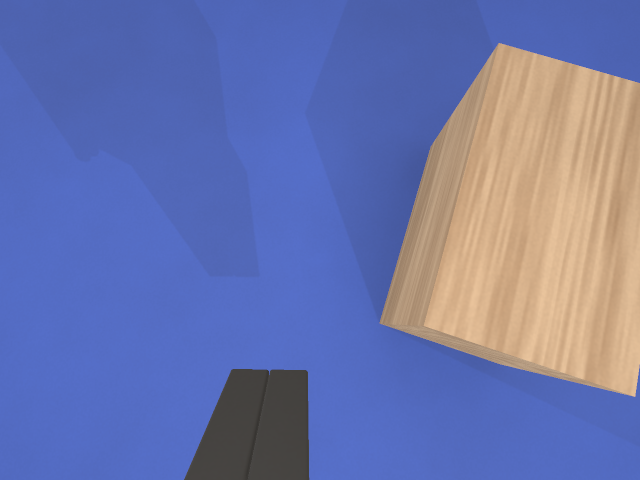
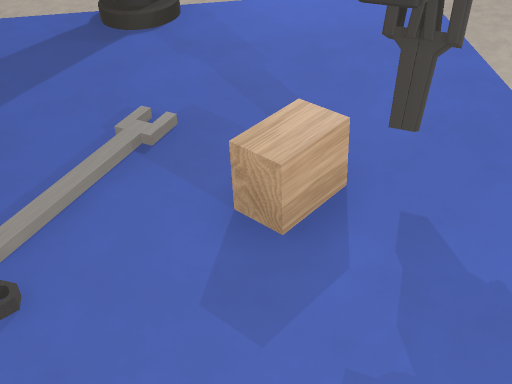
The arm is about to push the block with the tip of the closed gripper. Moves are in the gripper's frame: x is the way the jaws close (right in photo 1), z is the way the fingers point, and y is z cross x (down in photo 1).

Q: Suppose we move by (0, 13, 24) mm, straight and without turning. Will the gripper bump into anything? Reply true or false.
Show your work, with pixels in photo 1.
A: Path of the gripper's tip: (270, 415) to (281, 392)
Height above the table: 40 mm to 13 mm
Nothing is in the way.
Answer: false
